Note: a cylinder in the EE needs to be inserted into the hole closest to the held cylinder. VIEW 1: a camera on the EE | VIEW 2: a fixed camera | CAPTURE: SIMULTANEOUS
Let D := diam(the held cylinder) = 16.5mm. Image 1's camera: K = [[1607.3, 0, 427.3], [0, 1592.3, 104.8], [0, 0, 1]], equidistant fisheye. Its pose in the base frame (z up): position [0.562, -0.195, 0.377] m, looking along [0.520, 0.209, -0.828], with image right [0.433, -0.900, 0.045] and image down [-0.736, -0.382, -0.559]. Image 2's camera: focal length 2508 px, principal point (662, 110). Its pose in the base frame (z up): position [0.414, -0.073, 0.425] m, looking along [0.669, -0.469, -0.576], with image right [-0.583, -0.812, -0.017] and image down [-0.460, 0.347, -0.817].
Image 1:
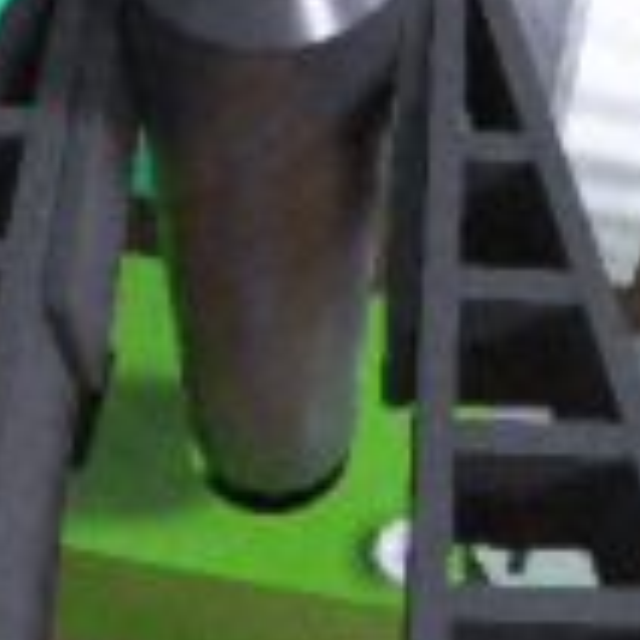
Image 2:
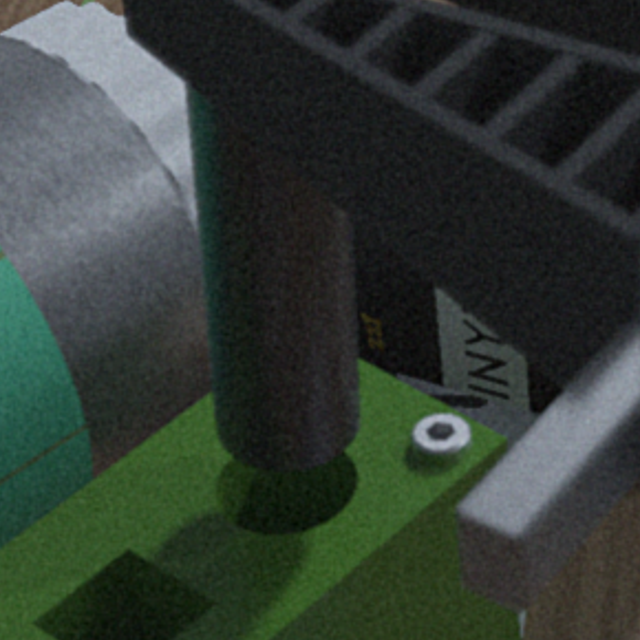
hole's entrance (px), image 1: (270, 439)
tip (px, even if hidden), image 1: (273, 420)
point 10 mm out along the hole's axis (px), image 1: (266, 402)
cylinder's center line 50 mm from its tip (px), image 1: (267, 176)
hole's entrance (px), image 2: (286, 484)
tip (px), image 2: (289, 434)
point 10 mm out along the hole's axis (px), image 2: (277, 420)
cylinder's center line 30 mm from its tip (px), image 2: (275, 226)
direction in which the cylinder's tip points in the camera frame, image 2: [-0.03, 0.82, 0.57]
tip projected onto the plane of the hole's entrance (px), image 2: (296, 483)
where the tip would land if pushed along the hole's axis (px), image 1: (276, 448)
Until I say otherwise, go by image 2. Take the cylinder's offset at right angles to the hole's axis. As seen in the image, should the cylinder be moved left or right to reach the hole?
Left
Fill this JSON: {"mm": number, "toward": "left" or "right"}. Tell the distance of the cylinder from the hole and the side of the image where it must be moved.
{"mm": 1.1, "toward": "left"}
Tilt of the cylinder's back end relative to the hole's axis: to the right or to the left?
right
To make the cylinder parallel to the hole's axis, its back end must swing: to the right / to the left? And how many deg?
left, 3°
